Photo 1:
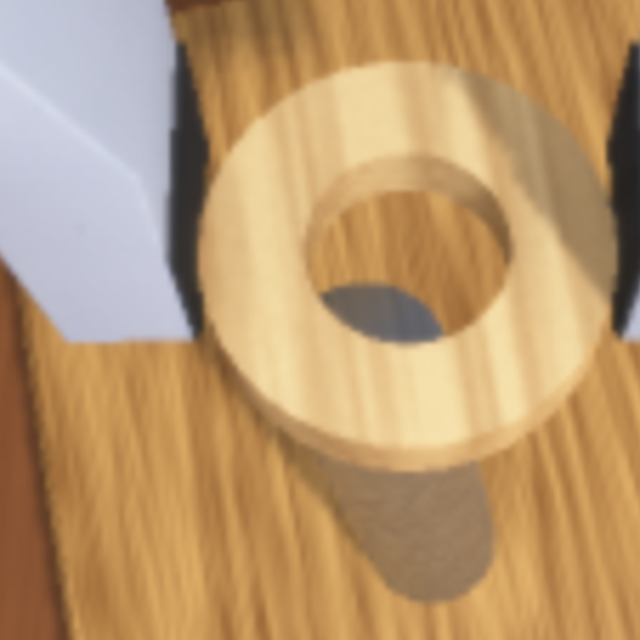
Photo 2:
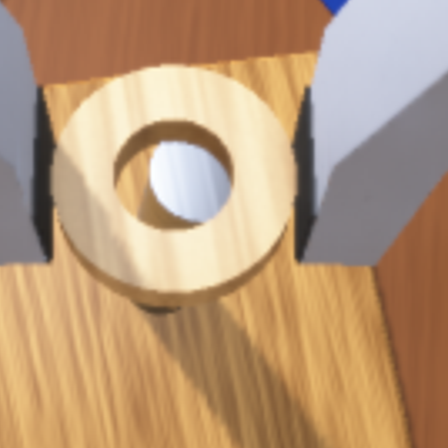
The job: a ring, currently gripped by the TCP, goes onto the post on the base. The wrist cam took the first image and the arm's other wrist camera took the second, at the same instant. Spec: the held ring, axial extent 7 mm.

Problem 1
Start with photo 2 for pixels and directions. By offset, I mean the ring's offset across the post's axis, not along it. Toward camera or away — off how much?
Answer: 6 mm toward the camera.
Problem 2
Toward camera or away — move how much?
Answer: 6 mm away from the camera.
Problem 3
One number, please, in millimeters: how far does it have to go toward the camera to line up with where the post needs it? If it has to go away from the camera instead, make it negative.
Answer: -6 mm
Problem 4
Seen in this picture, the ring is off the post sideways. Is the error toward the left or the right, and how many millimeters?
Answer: Toward the left, 2 mm
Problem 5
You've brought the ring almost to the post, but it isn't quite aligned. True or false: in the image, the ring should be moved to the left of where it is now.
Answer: False
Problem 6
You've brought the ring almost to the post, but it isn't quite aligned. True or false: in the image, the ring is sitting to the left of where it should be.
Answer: True
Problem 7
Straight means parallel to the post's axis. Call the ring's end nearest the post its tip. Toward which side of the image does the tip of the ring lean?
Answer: Right
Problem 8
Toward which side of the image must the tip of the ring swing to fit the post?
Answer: Left
